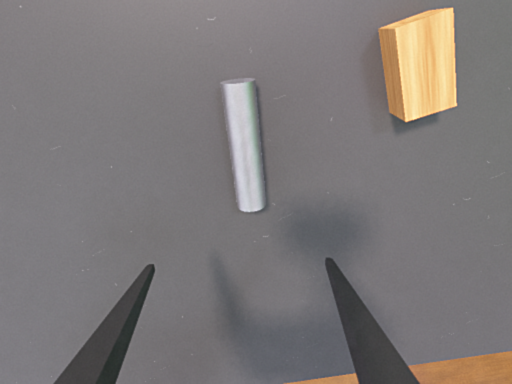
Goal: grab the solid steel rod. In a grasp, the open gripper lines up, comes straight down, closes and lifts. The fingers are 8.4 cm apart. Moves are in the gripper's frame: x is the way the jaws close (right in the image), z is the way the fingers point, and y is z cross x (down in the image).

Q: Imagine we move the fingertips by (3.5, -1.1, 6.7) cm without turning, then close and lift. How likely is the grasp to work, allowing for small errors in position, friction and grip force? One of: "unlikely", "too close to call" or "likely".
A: too close to call

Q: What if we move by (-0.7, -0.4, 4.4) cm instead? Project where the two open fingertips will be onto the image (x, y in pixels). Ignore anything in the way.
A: (162, 213) and (299, 208)

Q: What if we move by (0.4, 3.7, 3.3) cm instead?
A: (185, 275) and (316, 271)

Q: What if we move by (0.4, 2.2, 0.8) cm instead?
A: (173, 288) and (326, 282)

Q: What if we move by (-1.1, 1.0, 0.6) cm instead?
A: (141, 274) and (300, 268)
